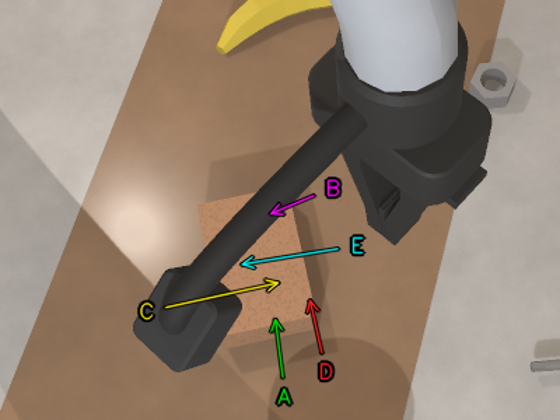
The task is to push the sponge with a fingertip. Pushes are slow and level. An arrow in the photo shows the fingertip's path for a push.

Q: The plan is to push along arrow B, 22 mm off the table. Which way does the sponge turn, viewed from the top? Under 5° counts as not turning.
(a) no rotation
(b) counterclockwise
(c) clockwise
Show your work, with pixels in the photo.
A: The push goes from (313, 195) to (271, 213).
In the photo, it goes mostly left.
The center of mass is at (257, 266). Projected to the push's height, it's at (256, 262).
The push's line passes above the center of mass.
Pushing left, above the center of mass, turns it counterclockwise.
Answer: b
